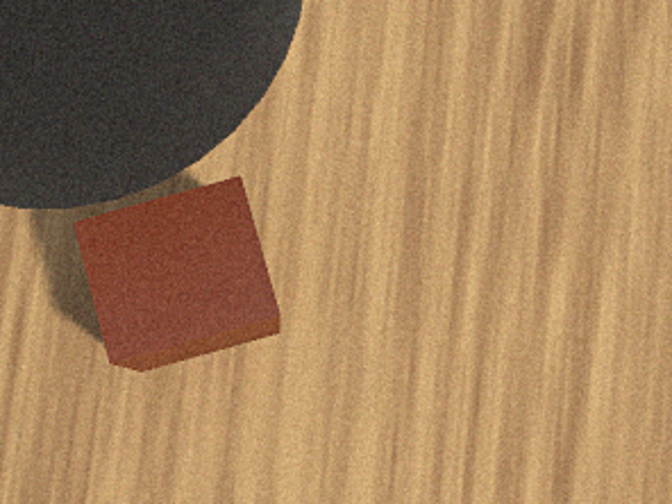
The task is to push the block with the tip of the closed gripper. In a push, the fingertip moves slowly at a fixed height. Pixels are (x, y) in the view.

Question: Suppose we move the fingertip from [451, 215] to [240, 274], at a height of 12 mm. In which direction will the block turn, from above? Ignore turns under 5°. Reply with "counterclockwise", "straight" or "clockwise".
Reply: straight
